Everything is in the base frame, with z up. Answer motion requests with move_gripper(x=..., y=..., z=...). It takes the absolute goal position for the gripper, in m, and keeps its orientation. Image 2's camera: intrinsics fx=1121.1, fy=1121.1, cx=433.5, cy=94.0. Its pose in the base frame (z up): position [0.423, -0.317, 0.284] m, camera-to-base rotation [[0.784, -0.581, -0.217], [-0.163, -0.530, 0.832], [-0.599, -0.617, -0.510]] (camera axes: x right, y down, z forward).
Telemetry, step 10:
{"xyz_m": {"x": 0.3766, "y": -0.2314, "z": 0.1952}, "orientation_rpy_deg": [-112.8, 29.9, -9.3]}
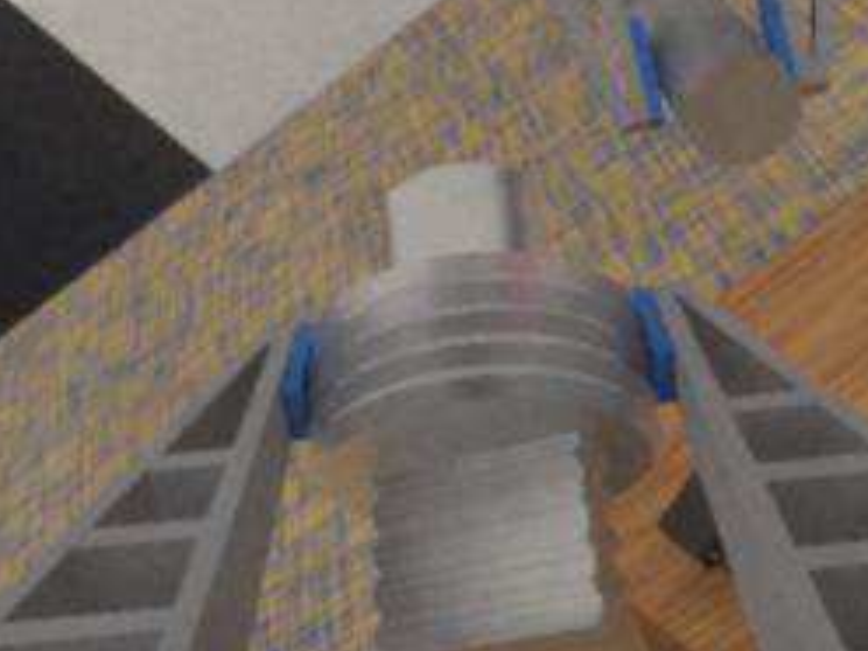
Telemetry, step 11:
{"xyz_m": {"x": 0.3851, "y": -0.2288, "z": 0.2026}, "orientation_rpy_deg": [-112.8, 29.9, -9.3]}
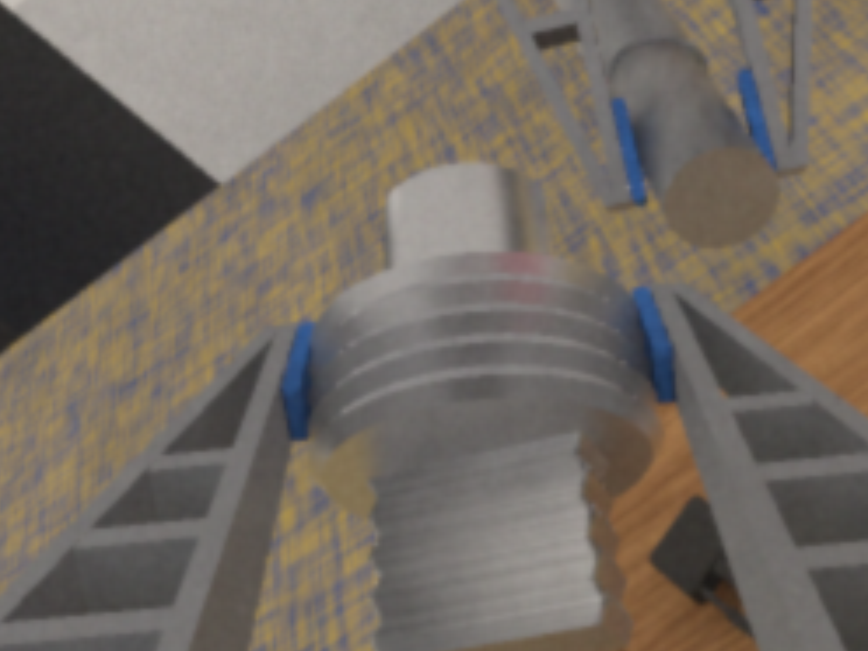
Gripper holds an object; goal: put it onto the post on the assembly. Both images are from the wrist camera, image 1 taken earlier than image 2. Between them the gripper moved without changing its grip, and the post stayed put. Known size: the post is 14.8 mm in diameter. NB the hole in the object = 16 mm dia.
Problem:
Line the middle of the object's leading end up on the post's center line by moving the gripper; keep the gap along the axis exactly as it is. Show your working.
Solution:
Now at {"x": 0.3851, "y": -0.2288, "z": 0.2026}
Move by {"x": 0.0238, "y": -0.0039, "z": -0.0236}
x: 0.3851 + 0.0238 = 0.4089
y: -0.2288 - 0.0039 = -0.2327
z: 0.2026 - 0.0236 = 0.1790
Answer: move_gripper(x=0.4089, y=-0.2327, z=0.1790)

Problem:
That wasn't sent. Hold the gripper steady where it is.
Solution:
move_gripper(x=0.3851, y=-0.2288, z=0.2026)
